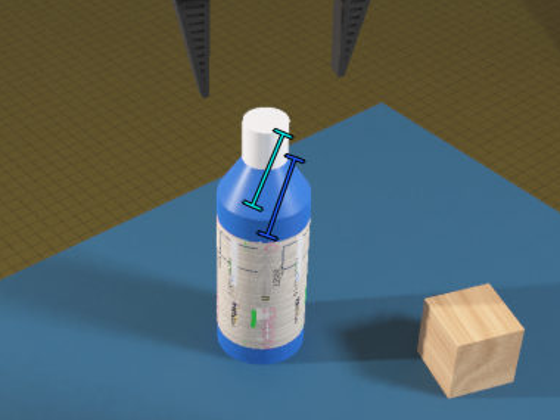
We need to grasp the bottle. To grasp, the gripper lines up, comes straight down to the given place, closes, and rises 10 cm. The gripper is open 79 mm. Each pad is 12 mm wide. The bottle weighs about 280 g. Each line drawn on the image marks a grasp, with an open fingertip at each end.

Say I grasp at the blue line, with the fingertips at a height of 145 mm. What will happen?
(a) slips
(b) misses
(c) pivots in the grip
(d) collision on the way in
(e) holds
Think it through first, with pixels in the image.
Open fingertips: (267, 235) and (294, 158)
Way in: a finger hits the bottle at (285, 113).
Answer: d
